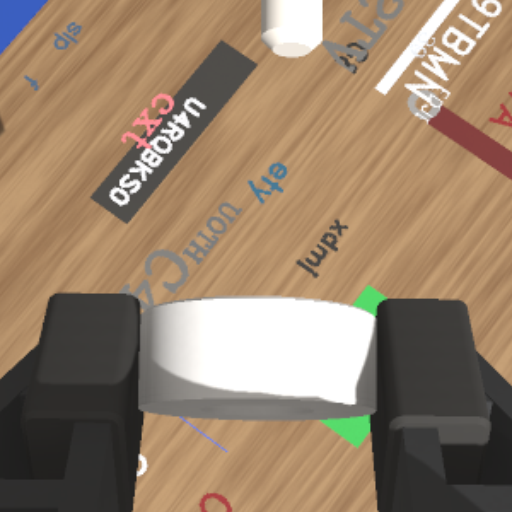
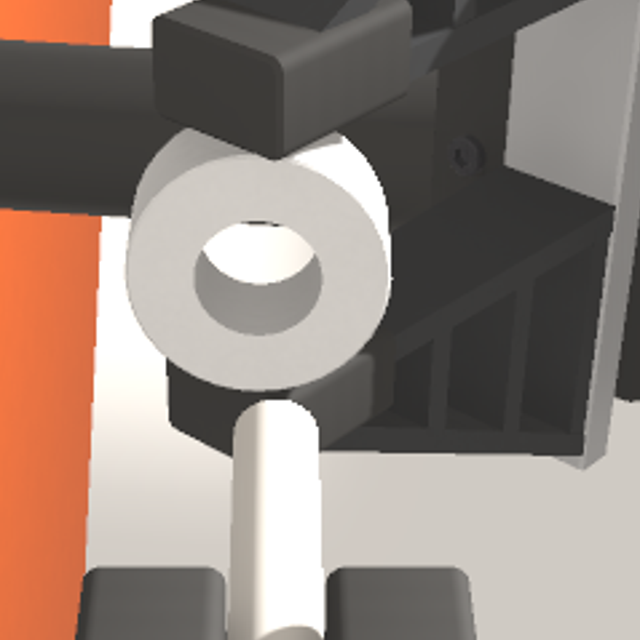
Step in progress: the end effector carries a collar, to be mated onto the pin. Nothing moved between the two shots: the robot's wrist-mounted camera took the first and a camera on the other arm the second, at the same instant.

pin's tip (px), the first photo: [291, 49]
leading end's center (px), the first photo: [258, 317]
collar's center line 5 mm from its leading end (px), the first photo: [257, 365]
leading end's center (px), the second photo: [258, 279]
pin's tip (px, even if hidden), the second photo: [275, 426]
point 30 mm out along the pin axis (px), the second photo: [275, 240]
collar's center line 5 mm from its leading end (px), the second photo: [258, 253]
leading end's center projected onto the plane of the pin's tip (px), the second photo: [255, 458]
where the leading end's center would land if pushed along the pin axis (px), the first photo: [261, 55]
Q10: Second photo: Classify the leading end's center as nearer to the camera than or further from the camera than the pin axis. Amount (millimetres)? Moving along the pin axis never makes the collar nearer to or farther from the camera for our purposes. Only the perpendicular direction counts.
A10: 3.2 mm further
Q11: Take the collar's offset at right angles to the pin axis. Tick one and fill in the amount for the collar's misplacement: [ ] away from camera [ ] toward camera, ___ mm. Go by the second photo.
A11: Away from camera, 3.2 mm
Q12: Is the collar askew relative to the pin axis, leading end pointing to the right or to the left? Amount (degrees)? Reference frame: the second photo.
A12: 1° left
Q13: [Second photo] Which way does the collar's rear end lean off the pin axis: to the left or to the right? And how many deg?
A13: 1° right
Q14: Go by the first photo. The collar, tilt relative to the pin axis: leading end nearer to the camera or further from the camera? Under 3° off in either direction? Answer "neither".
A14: neither
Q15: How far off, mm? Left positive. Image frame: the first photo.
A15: 3.2 mm
